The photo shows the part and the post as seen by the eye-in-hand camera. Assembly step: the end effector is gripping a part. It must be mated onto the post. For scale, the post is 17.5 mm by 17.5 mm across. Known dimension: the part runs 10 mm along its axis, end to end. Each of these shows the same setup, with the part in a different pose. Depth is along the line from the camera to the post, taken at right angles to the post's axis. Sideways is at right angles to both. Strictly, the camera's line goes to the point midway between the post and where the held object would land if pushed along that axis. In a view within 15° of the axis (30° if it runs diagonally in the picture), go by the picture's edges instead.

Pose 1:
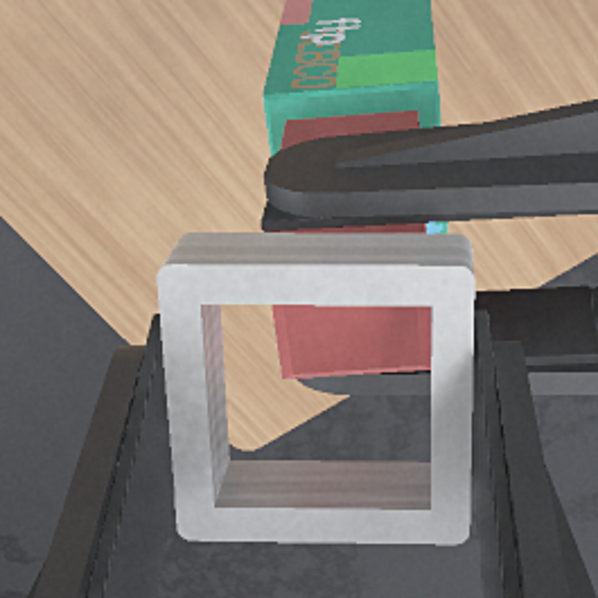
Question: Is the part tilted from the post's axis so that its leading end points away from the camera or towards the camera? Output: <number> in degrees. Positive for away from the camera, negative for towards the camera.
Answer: +9
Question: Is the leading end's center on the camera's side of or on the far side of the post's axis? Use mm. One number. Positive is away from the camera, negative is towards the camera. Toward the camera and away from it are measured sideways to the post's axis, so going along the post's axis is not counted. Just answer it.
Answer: +0.6
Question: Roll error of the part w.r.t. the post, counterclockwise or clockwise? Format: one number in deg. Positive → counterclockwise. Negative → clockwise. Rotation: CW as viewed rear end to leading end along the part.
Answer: -4
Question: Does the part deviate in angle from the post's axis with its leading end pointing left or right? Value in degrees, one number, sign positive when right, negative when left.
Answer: +3
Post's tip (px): (350, 314)

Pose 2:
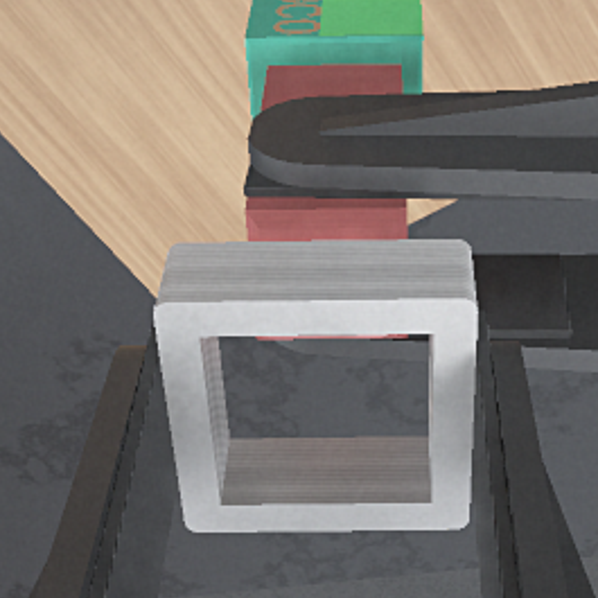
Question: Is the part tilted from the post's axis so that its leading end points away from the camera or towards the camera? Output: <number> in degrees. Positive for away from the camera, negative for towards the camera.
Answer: 0
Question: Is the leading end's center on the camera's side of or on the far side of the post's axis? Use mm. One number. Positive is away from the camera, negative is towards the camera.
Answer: 0.0
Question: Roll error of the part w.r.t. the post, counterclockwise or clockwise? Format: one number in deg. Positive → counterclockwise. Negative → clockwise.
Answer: 0
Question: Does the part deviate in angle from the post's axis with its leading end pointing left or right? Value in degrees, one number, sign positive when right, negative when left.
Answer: 0
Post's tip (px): (328, 284)

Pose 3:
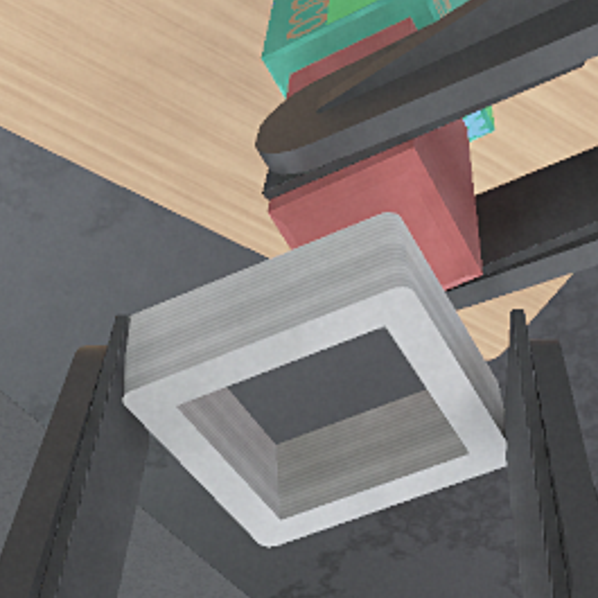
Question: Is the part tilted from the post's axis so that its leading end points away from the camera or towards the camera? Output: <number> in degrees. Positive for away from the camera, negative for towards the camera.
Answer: -11
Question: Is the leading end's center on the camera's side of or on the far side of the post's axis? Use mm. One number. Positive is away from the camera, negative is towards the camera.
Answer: +4.9
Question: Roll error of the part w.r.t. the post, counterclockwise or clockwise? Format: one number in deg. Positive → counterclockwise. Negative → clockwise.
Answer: -2
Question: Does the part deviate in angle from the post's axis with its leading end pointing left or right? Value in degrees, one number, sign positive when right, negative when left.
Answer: -7
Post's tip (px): (376, 251)

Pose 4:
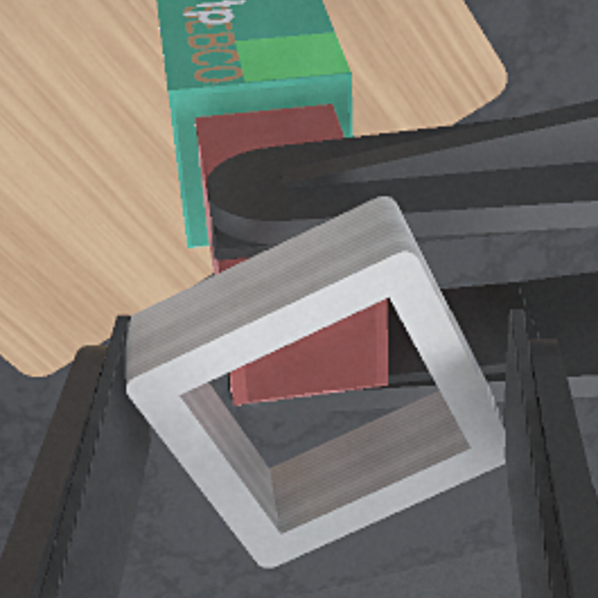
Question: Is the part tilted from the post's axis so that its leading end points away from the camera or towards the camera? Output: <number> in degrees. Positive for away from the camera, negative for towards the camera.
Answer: 0
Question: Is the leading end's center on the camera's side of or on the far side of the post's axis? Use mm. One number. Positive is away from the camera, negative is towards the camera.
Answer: -1.9
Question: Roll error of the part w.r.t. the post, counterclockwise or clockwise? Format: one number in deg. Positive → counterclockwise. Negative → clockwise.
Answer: +23
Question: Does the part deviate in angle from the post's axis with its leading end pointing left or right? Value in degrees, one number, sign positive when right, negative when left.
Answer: 0
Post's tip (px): (310, 340)

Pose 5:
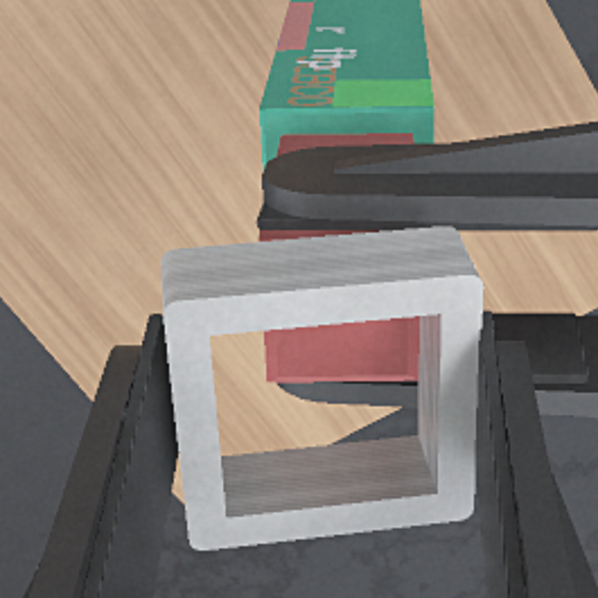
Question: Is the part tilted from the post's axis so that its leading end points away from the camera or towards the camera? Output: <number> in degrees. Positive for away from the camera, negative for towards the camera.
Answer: -4
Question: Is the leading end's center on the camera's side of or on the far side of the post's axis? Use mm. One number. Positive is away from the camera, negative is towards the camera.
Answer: +0.5
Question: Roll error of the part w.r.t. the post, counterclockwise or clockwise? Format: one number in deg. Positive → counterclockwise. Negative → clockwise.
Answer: 0
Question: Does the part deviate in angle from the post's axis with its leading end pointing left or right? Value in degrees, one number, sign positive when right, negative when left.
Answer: -10
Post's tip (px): (341, 318)

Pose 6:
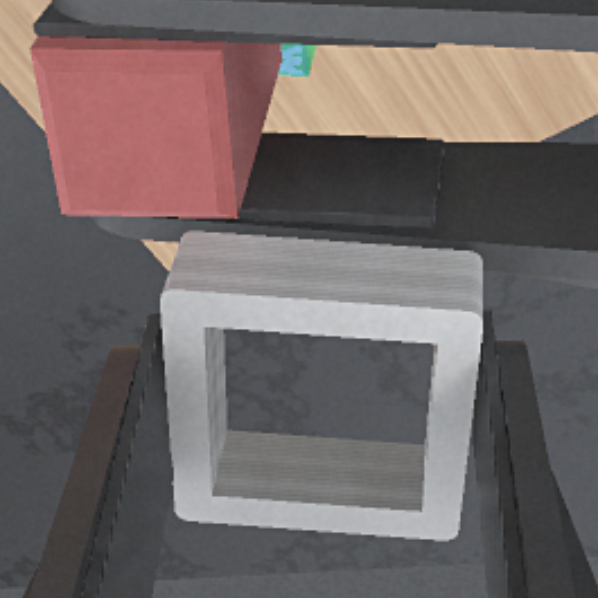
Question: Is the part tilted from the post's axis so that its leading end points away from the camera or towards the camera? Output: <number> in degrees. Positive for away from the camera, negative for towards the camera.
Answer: 0
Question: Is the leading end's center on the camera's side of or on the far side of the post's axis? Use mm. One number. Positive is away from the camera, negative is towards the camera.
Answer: +17.2
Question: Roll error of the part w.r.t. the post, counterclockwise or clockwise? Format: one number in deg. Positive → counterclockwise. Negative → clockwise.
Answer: -3
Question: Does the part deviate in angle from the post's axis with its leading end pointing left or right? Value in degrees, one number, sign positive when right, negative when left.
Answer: 0
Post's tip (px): (134, 144)

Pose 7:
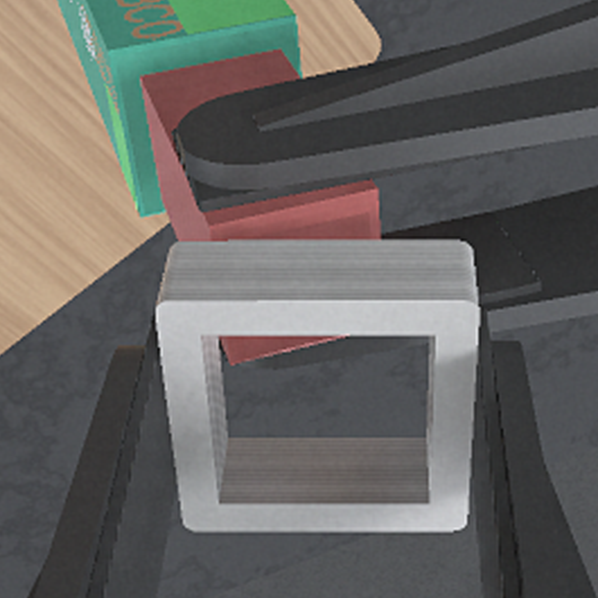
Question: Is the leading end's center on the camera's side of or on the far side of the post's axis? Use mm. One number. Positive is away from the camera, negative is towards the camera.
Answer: +5.6
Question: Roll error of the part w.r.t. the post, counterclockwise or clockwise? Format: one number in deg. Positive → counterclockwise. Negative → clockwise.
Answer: -3
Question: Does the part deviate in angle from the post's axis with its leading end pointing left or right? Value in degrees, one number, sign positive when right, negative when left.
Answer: +18
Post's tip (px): (306, 287)

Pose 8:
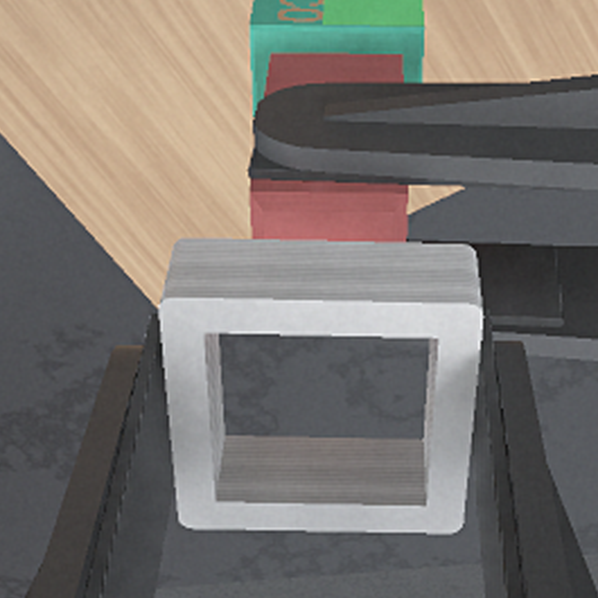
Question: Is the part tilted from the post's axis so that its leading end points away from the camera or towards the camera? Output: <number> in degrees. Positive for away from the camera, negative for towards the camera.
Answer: 0
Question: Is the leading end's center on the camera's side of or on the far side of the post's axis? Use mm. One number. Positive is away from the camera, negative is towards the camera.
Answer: 0.0
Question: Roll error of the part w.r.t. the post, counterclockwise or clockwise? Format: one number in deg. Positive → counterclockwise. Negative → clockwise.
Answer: -1
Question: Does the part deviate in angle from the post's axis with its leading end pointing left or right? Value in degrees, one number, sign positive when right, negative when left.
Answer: 0
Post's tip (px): (328, 266)
